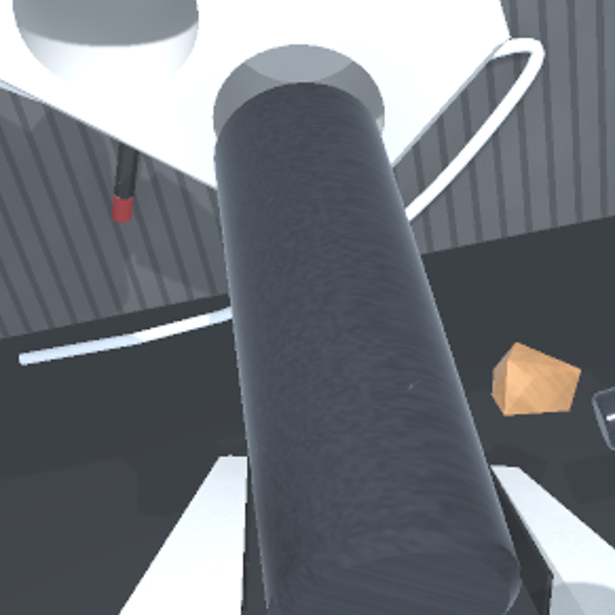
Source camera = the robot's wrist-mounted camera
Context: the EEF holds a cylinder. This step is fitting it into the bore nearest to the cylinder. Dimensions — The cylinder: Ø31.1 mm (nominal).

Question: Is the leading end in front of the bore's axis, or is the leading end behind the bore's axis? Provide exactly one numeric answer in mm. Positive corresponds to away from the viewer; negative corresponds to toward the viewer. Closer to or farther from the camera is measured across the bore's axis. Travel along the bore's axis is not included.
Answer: 3
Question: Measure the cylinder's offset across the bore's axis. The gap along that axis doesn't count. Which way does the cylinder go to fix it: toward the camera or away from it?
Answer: Toward the camera, 3 mm.
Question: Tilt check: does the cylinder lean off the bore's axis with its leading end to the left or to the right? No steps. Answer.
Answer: left
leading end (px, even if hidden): (296, 149)
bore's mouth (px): (298, 121)
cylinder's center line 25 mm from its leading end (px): (315, 236)
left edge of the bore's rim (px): (213, 121)
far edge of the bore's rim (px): (298, 189)
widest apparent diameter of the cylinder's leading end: 146 px
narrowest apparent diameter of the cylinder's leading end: 118 px
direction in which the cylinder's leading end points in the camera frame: [-0.10, -0.70, 0.71]
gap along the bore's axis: 5 mm
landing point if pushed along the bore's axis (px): (296, 133)
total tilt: 7°
